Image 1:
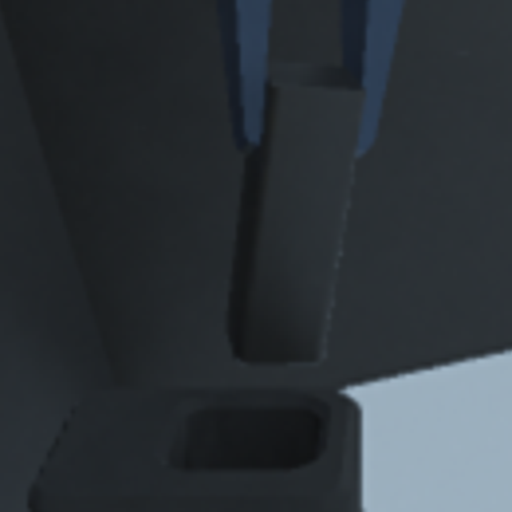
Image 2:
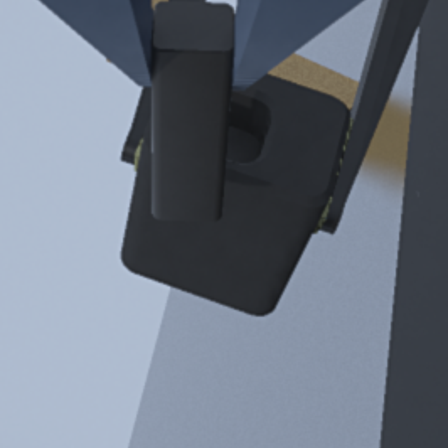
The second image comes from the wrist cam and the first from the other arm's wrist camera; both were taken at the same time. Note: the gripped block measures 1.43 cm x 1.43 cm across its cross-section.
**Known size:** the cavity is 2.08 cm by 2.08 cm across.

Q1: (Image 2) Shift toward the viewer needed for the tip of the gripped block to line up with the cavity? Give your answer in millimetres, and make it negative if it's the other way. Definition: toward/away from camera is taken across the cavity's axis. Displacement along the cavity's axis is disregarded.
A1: -26

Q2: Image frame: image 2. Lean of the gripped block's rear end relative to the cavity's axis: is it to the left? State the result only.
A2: yes

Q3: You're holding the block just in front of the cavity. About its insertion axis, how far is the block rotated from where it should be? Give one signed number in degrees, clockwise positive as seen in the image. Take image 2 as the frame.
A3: -15.2°

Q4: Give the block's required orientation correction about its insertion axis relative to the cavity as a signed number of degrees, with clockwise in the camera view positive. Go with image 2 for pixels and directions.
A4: 15.2°

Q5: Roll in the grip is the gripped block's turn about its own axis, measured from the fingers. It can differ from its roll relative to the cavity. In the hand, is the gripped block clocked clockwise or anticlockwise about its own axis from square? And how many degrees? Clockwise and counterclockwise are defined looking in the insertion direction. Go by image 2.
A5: 0.0°

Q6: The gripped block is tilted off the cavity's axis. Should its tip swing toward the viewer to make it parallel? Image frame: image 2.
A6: no

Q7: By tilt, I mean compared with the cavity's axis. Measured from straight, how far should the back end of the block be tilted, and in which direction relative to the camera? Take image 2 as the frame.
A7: 3.0°, toward the camera
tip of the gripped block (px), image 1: [273, 345]
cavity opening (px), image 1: [245, 429]
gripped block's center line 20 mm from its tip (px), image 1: [288, 229]
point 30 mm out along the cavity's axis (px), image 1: [233, 228]
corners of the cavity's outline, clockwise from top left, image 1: [185, 397], [323, 397], [312, 465], [160, 465]
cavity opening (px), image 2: [225, 117]
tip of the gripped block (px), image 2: [188, 195]
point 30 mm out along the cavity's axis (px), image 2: [254, 21]
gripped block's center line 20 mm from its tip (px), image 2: [190, 127]
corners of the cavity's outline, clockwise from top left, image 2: [195, 73], [278, 101], [257, 165], [169, 134]
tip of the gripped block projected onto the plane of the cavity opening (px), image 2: [186, 200]
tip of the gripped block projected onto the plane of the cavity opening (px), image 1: [273, 354]

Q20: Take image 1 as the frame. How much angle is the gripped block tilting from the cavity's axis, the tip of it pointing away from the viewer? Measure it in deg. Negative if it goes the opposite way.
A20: 3.7

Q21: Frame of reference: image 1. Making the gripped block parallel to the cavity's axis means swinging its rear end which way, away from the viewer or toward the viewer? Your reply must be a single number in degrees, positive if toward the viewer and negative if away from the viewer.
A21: -3.7

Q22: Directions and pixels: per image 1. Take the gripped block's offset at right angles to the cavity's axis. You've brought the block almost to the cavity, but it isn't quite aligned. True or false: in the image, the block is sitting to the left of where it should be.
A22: False

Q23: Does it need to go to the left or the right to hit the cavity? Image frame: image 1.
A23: left
